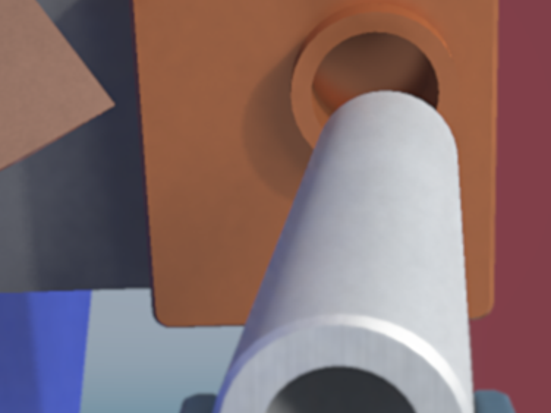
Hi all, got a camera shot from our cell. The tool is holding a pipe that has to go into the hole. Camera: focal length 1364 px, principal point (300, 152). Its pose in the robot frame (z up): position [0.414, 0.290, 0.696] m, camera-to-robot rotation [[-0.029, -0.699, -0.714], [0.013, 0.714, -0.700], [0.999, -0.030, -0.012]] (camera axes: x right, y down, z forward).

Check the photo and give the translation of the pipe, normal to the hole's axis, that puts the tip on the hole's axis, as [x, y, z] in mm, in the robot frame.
[1.5, -0.7, 0.0]
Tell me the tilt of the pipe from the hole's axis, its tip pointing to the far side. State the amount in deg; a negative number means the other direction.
6.6
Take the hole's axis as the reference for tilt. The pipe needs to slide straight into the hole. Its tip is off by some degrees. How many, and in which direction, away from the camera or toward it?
6.6 degrees, away from the camera.
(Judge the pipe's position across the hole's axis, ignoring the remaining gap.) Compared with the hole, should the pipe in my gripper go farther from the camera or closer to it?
It should go closer to the camera.
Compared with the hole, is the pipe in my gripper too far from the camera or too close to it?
It's too far from the camera.
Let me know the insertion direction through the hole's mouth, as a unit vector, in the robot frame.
[-0.45, -0.89, 0.00]
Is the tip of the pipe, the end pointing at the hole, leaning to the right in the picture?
Yes
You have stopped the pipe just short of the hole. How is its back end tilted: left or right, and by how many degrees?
Left, 4.3°
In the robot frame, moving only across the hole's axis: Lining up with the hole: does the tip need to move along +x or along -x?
+x
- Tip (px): (385, 161)
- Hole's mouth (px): (375, 94)
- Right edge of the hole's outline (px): (438, 82)
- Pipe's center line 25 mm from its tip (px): (380, 195)
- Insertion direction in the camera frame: [0.00, -0.32, 0.95]
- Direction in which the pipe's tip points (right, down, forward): [0.10, -0.22, 0.97]
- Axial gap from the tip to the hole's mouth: 39.2 mm
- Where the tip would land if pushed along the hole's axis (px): (375, 101)
